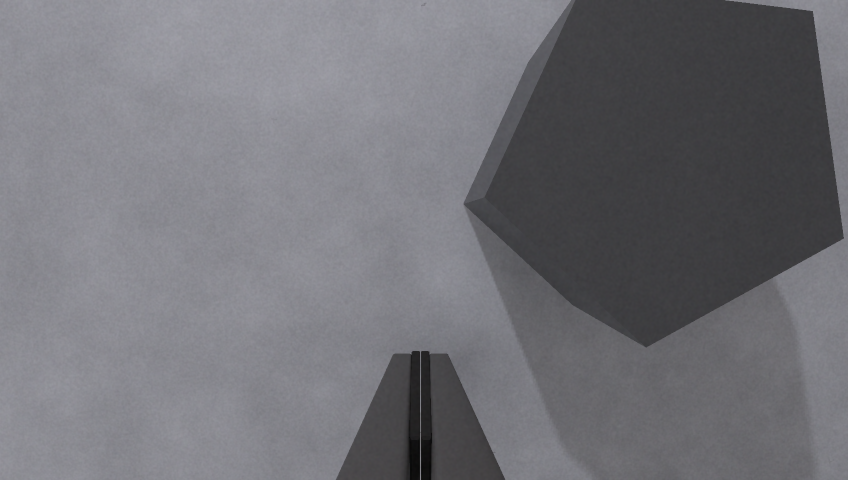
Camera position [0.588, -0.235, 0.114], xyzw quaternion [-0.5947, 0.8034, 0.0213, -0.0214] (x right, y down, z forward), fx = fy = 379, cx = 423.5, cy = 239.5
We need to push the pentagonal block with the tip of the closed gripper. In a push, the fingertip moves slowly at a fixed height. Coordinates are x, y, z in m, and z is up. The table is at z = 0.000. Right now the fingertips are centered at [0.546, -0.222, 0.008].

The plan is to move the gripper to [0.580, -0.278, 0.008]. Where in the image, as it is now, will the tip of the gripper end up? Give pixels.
[576, 201]

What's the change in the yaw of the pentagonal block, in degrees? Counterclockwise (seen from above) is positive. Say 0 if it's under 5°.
0
